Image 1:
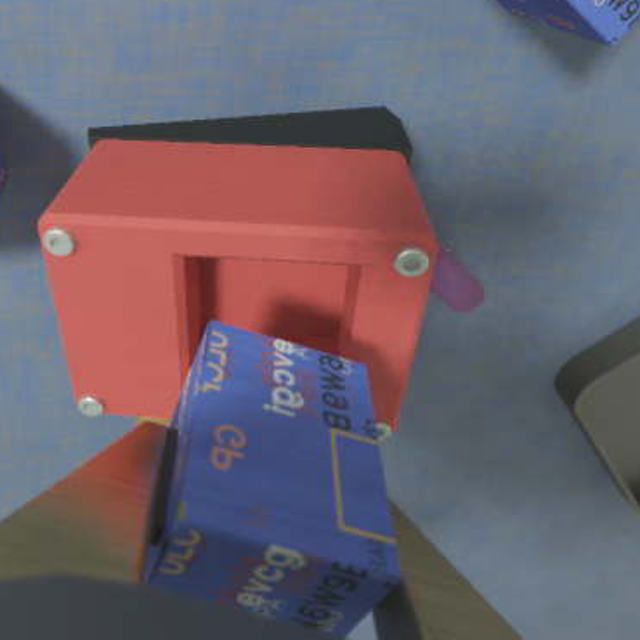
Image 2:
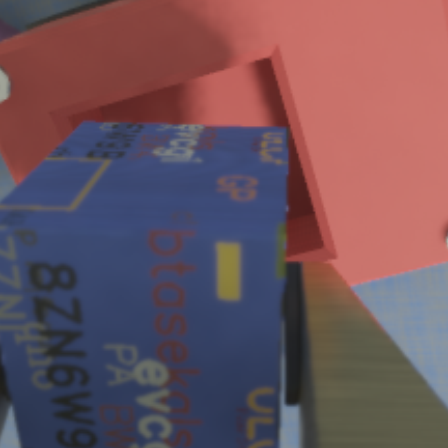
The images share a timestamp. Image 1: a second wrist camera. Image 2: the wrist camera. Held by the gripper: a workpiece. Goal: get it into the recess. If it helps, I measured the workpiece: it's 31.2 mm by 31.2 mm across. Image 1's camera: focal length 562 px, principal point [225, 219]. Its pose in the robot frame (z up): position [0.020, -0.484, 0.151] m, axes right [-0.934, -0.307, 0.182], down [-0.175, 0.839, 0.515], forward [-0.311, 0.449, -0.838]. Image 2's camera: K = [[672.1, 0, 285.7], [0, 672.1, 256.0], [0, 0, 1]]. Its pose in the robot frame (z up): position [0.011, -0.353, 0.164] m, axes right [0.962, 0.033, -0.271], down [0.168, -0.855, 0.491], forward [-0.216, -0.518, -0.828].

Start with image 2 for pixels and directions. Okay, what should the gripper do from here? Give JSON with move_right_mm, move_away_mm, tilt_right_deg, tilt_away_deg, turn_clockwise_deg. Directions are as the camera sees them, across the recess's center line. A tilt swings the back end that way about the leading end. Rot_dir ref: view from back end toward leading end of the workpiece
{"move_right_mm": 0.2, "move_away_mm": 1.1, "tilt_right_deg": 1, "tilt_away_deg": -1, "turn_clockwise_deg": -17}
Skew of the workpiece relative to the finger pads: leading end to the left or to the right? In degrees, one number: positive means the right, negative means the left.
1
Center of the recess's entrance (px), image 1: [267, 334]
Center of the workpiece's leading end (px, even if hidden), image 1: [261, 393]
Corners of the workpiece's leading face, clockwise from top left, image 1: [211, 319], [362, 364], [304, 456], [172, 419]
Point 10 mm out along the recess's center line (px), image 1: [265, 366]
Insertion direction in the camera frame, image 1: [0.11, -0.52, 0.85]
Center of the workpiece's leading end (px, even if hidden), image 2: [190, 217]
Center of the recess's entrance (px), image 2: [200, 188]
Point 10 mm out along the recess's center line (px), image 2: [194, 208]
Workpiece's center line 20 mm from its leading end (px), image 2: [170, 276]
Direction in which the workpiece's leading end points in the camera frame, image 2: [0.01, -0.45, 0.89]
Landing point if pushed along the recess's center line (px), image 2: [201, 183]
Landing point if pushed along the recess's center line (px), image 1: [265, 337]
